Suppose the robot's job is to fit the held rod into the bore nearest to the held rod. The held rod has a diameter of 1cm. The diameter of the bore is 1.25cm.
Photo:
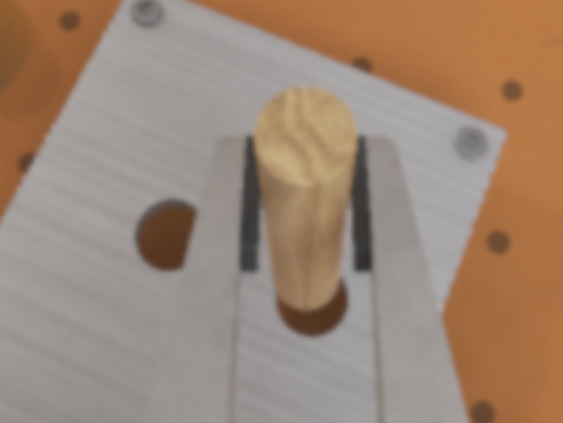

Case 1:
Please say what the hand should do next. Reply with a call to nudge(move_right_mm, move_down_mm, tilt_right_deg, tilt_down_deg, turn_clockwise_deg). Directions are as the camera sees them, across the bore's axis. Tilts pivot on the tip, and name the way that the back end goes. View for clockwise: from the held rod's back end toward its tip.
nudge(1.0, -1.4, 0, 0, 0)
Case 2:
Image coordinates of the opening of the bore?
[312, 298]
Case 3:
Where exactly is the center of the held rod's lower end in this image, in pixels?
[306, 275]
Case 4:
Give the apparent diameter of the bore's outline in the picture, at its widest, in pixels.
76
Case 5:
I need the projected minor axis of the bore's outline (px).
73
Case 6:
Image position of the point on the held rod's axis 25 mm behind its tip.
[305, 235]
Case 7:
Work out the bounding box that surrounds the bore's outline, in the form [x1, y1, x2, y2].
[275, 260, 349, 337]
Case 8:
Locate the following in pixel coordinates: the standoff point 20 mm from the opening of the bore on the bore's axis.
[312, 273]
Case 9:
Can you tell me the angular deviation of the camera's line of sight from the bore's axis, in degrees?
10
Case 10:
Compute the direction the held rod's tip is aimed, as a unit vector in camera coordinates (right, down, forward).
[0.00, 0.47, 0.88]
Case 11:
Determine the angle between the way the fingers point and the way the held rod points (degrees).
62
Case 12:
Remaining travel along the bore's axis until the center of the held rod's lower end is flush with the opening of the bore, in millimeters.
Unclear when looking along the axis: about 17 to 39 mm. A look from the side would help.
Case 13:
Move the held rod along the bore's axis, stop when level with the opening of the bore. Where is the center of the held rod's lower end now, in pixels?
[306, 307]
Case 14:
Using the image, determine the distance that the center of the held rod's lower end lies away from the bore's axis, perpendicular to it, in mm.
1.8
